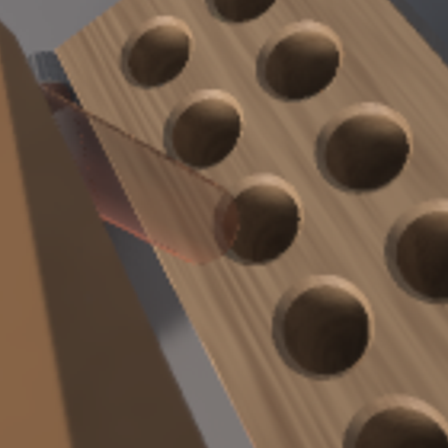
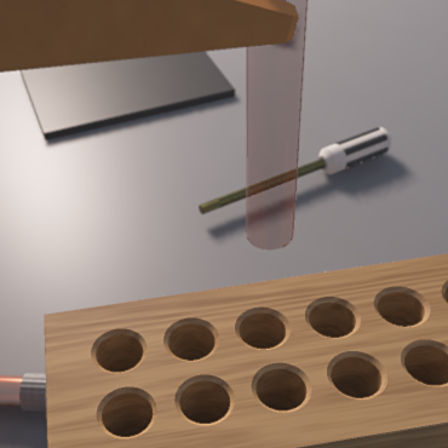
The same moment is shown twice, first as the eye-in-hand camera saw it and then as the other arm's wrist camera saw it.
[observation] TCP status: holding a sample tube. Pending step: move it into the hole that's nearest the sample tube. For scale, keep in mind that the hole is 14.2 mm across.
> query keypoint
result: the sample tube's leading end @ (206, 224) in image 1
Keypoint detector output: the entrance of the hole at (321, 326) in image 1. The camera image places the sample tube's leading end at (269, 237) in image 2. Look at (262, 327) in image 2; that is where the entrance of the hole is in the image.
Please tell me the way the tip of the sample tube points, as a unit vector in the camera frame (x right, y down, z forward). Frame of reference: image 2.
[0.07, 0.75, 0.66]
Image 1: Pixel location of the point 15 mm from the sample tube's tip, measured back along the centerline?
(138, 188)
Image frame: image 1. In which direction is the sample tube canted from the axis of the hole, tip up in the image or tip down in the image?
up
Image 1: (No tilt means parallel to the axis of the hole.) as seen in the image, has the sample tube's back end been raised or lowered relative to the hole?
it's been lowered.
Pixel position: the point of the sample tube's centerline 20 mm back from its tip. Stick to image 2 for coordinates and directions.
(271, 165)
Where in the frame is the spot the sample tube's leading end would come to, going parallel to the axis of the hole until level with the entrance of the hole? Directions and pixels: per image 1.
(327, 325)
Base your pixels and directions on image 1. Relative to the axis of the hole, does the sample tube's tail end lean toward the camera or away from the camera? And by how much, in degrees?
away, 3°
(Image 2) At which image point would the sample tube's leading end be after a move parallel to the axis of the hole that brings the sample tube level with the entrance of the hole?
(261, 330)
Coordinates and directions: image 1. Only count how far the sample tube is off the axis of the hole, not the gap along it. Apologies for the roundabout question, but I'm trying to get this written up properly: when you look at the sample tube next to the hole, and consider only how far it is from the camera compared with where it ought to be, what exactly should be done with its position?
Move it farther from the camera
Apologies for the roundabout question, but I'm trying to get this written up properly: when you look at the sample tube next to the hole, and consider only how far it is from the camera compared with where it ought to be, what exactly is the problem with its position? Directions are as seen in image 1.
It's too close to the camera
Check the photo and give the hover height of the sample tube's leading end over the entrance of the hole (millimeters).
37.1 mm
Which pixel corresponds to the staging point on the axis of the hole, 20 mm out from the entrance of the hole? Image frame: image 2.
(266, 281)
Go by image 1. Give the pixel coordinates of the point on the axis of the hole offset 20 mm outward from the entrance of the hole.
(259, 274)
